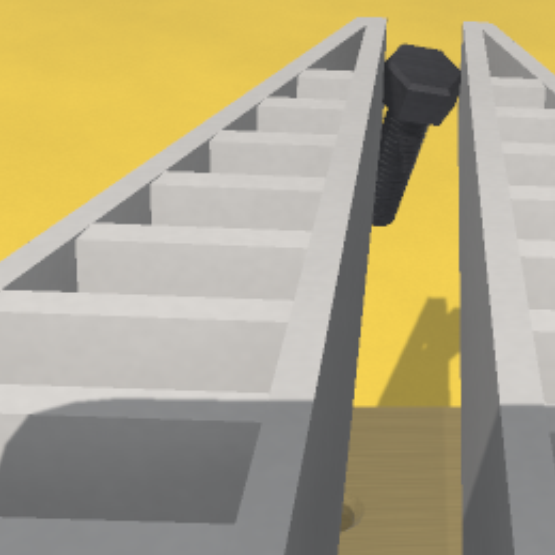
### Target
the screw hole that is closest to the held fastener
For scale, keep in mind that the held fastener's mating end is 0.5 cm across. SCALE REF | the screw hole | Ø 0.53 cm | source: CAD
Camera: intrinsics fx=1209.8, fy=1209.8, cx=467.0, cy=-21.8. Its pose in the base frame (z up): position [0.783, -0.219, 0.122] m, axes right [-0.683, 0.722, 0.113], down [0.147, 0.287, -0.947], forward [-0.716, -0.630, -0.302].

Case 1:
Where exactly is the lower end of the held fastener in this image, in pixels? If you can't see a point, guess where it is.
[374, 212]
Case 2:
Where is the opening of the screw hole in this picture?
[333, 509]
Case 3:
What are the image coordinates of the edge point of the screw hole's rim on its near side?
[332, 525]
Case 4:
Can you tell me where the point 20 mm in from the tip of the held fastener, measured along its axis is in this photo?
[424, 73]
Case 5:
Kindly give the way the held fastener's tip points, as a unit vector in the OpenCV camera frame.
[-0.30, 0.82, 0.49]
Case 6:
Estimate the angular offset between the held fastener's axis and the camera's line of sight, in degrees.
49°
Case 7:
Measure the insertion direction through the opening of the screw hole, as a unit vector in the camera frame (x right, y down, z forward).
[-0.11, 0.95, 0.30]
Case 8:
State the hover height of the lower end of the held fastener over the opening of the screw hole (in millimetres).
40.4 mm
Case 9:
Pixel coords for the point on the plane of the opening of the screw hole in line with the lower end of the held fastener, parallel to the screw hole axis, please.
[344, 504]
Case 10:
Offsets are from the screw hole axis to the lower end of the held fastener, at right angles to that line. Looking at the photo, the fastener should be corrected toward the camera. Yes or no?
Yes
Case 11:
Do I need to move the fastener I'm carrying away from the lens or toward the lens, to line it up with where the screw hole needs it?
I need to move it toward the lens.
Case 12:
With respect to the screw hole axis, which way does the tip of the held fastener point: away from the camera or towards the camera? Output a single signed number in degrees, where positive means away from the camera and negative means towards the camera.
13
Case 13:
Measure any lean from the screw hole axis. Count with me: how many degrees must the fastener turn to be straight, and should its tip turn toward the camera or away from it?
13 degrees, toward the camera.
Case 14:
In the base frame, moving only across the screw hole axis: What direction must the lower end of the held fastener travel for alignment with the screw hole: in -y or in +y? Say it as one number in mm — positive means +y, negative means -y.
-0.2
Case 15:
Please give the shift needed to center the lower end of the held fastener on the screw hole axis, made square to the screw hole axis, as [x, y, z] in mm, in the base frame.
[1.6, -0.2, 0.0]
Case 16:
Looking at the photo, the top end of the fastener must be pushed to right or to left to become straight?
left
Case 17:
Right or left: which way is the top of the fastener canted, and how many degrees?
Right, 11 degrees
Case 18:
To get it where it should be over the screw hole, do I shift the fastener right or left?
left
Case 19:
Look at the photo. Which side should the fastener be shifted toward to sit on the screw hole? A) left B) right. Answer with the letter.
A
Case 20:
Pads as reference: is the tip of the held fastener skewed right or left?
Left
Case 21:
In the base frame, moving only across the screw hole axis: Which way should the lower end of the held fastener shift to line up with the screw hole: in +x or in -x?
+x
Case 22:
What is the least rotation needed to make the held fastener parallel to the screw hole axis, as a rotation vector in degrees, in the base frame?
[17, -1, 0]
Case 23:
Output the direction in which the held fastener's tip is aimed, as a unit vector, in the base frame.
[-0.02, -0.29, -0.96]
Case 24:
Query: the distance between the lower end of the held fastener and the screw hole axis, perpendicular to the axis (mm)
1.6 mm
